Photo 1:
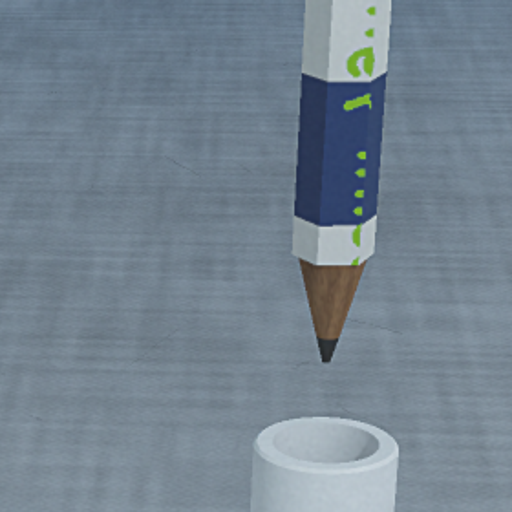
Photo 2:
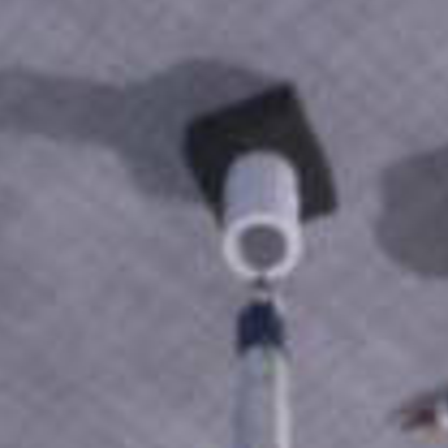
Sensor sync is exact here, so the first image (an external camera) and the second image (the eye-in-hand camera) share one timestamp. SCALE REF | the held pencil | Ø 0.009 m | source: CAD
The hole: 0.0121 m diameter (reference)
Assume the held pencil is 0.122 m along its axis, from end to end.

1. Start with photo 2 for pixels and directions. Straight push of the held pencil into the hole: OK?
Yes. It's lined up and straight, so guide it straight in.
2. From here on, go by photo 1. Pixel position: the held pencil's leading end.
(326, 361)
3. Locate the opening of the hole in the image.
(325, 442)
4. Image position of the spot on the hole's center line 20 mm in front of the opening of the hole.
(335, 274)
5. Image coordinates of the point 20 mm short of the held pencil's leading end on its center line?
(337, 187)
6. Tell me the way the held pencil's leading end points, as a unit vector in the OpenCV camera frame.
[0.02, 0.89, 0.46]
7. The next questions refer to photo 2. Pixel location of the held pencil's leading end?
(260, 273)
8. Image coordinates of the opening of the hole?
(261, 247)
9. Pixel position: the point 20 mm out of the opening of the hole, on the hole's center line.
(260, 296)
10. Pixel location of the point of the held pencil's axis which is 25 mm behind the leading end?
(261, 341)
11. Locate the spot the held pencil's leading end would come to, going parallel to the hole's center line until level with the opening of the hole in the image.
(261, 250)
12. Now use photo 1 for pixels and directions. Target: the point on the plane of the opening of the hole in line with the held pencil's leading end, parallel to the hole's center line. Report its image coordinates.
(321, 444)
